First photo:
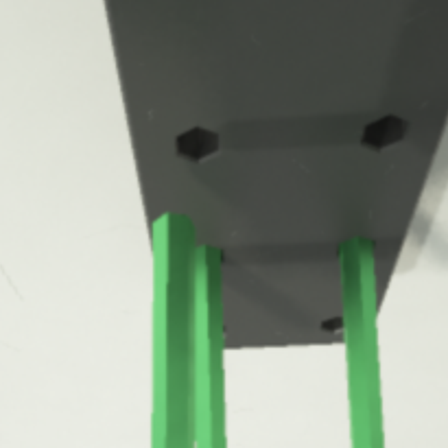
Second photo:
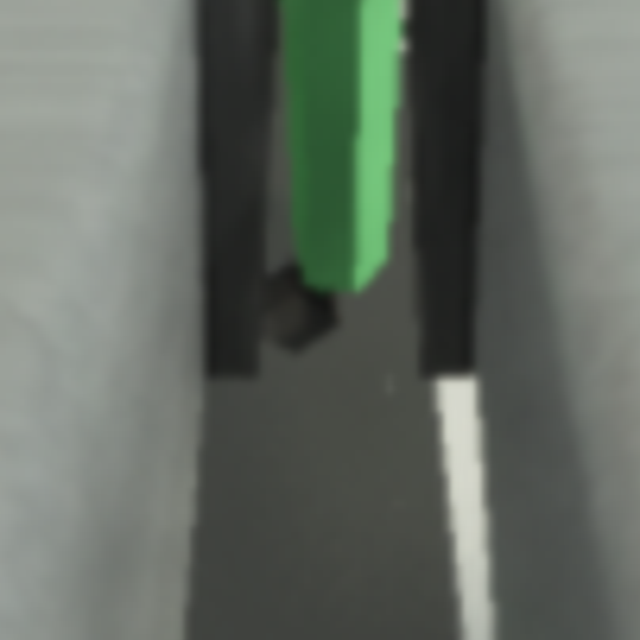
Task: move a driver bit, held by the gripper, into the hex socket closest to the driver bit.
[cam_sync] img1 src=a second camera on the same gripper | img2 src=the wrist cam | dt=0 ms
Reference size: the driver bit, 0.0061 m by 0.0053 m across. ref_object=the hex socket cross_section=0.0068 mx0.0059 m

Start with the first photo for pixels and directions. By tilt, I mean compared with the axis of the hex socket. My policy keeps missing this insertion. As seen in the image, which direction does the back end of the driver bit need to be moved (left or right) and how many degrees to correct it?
Right, 2 degrees
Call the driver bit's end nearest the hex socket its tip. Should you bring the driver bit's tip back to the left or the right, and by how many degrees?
The left, 2°
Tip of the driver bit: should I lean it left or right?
Left.
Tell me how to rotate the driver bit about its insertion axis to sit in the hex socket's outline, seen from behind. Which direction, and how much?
Clockwise, 15 degrees
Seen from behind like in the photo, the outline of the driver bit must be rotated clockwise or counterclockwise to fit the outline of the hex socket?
clockwise
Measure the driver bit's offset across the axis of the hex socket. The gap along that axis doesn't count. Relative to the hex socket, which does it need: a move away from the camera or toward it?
away
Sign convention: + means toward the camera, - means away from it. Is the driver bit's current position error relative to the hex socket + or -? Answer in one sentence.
The error is +.
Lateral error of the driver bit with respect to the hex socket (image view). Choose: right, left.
Left
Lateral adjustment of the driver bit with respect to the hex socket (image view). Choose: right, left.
Right
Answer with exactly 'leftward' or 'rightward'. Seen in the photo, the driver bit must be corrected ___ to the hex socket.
rightward
